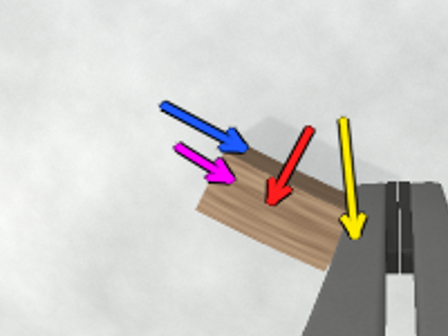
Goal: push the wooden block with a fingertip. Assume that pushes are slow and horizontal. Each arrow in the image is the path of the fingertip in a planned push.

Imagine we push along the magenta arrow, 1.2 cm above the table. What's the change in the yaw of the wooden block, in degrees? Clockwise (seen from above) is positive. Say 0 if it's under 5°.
0

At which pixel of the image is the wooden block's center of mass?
[278, 205]

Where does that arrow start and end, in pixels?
From [178, 147] to [229, 178]
